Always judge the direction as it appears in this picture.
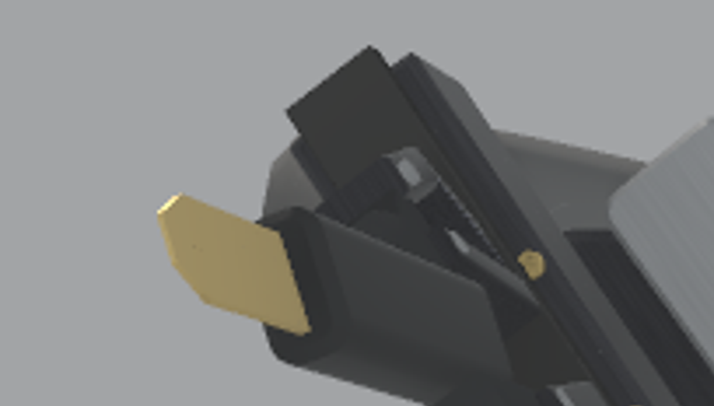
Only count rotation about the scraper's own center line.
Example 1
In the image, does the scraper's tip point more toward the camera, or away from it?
toward
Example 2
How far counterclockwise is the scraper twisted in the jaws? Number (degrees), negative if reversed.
-16
